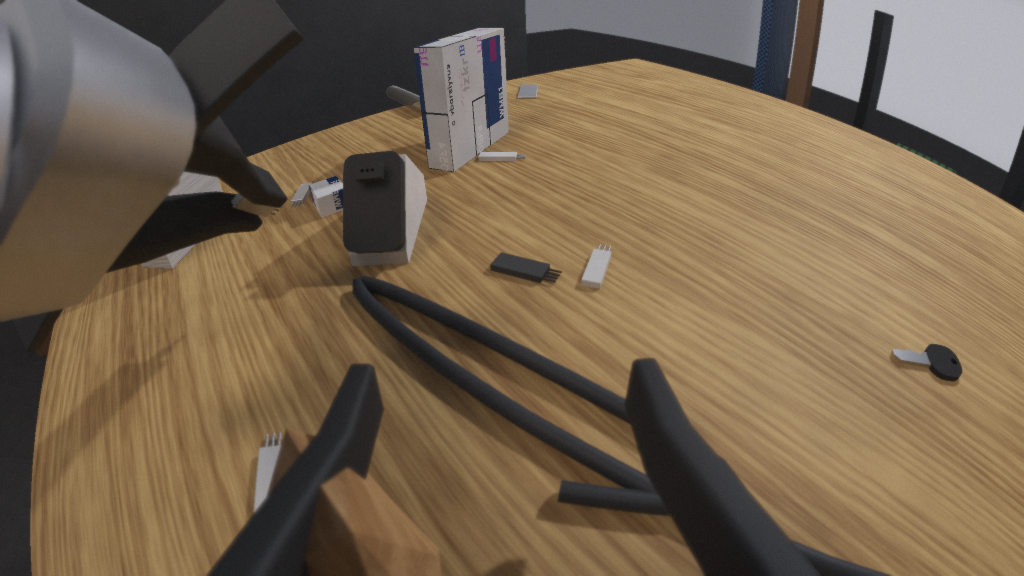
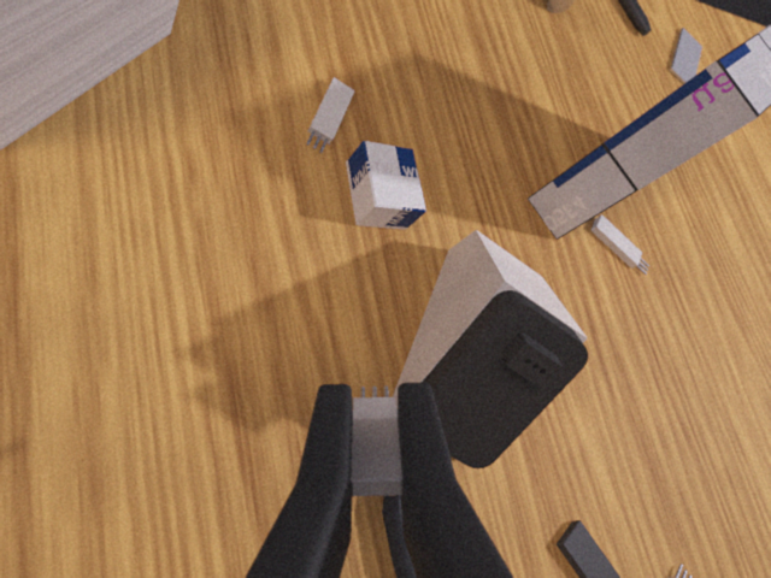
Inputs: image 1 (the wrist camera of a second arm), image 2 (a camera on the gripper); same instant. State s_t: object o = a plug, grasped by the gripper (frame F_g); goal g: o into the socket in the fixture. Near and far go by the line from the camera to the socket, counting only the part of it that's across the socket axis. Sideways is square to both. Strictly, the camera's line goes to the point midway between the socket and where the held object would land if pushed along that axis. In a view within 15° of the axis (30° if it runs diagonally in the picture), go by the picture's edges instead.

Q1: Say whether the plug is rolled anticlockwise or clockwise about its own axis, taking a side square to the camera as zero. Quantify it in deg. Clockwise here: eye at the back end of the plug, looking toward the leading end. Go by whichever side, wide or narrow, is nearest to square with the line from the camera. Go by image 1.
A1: clockwise, 33 degrees
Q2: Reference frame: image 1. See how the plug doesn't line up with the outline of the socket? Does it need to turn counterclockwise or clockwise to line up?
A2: clockwise
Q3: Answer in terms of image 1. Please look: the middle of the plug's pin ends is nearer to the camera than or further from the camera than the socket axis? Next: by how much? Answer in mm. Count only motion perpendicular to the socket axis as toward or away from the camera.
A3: further, 23.5 mm
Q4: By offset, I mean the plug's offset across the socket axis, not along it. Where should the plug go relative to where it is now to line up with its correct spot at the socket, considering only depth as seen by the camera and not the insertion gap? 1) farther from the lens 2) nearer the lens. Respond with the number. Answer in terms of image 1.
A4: 2
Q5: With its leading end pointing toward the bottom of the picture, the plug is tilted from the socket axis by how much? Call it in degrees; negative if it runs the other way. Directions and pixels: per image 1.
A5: 1
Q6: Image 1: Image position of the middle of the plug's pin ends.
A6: [278, 210]
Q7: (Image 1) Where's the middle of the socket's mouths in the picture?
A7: [367, 170]
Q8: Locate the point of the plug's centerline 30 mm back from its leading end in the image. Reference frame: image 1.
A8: [243, 198]
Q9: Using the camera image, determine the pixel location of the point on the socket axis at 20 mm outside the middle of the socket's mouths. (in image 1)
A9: [353, 159]
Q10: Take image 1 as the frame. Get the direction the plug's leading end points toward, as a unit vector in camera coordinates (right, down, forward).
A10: [0.02, 0.01, 1.00]
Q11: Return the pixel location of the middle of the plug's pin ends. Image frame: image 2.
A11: [374, 388]
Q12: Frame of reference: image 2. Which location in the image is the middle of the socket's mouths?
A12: [535, 366]
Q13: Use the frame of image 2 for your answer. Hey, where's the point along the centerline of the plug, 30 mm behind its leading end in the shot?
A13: [376, 478]
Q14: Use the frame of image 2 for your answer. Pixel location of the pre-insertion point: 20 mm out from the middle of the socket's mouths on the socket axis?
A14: [558, 411]
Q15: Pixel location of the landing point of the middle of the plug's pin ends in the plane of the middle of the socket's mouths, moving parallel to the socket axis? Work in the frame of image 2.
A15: [373, 347]
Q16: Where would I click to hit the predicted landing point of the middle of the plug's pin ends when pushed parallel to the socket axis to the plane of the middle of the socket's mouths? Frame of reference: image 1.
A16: [296, 216]
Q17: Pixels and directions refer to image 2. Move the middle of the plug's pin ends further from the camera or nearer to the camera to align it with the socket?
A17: further
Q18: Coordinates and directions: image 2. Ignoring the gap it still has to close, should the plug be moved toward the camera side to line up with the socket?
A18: No
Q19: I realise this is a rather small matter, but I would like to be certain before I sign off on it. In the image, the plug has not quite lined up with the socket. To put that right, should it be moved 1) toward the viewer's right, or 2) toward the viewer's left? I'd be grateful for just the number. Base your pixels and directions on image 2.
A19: 1
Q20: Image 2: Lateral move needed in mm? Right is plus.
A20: 37.8 mm
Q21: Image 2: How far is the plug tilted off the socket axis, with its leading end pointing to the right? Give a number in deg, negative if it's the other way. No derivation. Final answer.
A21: -1
